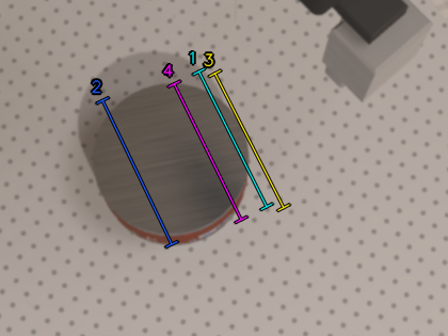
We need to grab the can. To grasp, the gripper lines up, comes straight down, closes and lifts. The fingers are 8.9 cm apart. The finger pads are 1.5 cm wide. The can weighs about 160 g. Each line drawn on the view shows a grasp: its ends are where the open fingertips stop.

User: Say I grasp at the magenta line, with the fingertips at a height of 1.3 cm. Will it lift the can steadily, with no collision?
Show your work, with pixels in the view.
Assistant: Open fingertips: [174, 84] and [241, 219]
Way in: clear.
The fingers overlap it by 2.2 cm from their tips.
Width at the pads: 7.9 cm
Once gripped, the pads press on it about 10° from head-on.
Weight: about 160 g
Center of mass: [172, 165], 2.2 cm horizontally from the middle of where it's gripped
The pads can hold that.
Answer: Yes
